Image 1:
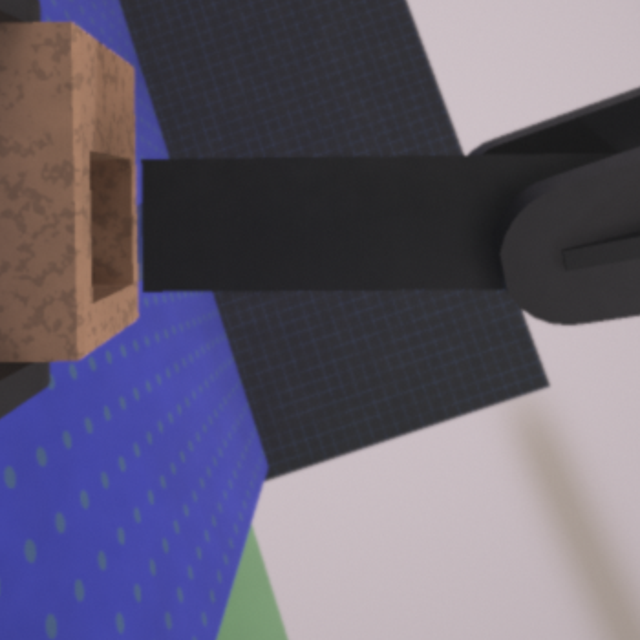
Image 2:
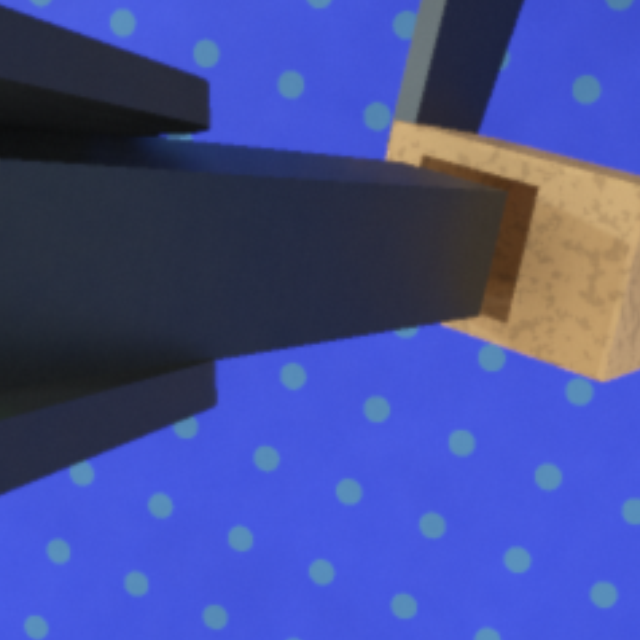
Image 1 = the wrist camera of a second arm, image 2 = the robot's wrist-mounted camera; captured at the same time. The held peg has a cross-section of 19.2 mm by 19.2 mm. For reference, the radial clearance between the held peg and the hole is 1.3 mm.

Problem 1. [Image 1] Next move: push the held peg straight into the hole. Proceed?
Yes. It's lined up and straight, so guide it straight in.
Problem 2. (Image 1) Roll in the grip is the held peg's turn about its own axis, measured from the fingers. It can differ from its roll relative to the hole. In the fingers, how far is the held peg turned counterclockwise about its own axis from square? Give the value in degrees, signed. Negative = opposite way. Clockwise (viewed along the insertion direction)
-16.2
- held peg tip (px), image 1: [157, 223]
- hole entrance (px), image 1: [113, 224]
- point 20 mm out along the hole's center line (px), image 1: [239, 222]
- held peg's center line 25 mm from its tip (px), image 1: [314, 221]
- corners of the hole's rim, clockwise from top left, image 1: [89, 150], [131, 159], [133, 284], [92, 304]
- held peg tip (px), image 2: [440, 237]
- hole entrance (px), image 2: [463, 237]
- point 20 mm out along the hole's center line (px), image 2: [389, 238]
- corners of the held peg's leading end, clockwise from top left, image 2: [402, 161], [508, 191], [479, 317], [376, 281]
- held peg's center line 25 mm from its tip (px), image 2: [333, 240]
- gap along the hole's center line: 6.9 mm
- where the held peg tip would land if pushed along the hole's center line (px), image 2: [463, 237]
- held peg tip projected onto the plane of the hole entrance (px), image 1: [113, 223]
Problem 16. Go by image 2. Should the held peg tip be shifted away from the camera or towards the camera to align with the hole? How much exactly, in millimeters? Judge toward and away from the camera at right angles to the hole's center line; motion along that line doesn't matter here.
0.0 mm
